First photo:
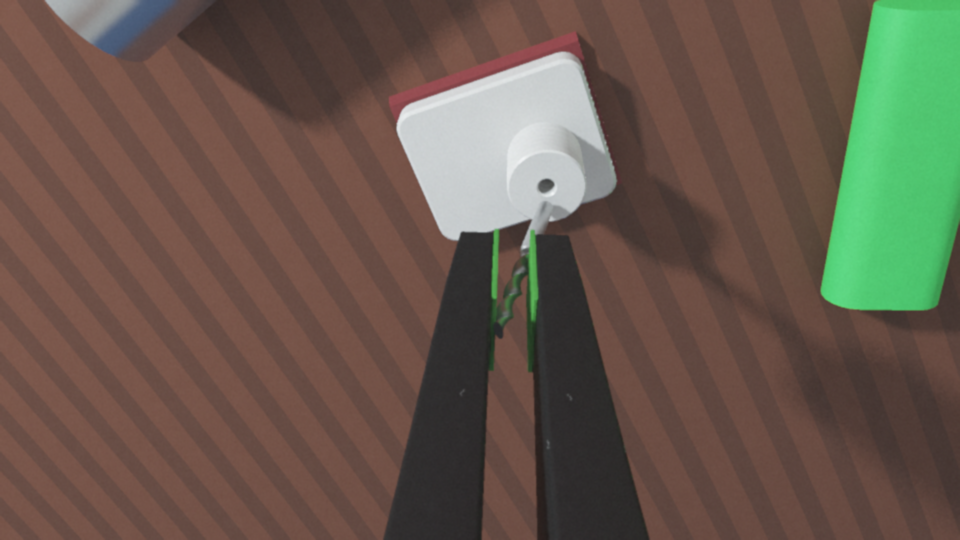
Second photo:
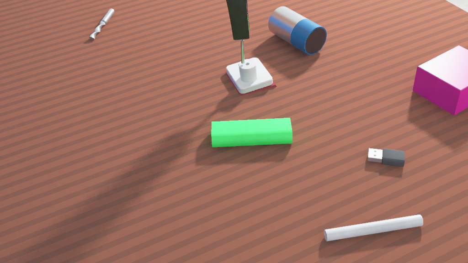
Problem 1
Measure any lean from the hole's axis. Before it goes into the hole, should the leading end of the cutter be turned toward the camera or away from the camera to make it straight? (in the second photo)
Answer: away
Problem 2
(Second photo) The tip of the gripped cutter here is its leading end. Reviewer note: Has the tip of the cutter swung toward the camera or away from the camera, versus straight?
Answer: The tip has swung 10° toward the camera.
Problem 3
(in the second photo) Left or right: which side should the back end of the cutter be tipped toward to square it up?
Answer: Left
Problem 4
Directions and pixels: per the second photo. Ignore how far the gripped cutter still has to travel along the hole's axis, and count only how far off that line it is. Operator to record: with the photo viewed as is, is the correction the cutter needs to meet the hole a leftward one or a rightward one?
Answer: Rightward
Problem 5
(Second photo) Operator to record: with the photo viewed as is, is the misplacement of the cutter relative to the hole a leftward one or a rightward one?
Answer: Leftward
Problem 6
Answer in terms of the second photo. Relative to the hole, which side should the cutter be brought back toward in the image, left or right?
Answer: Right
